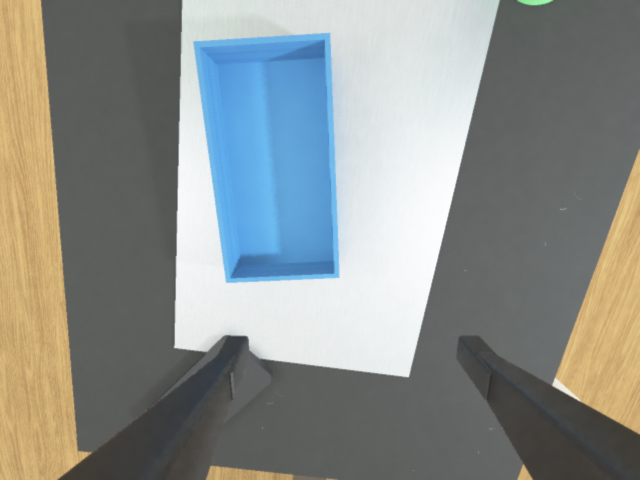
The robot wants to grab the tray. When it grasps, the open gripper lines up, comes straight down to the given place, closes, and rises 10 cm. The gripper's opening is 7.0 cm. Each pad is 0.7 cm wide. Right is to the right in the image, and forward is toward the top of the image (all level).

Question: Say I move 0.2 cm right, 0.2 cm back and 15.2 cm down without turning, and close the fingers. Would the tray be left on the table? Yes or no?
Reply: No
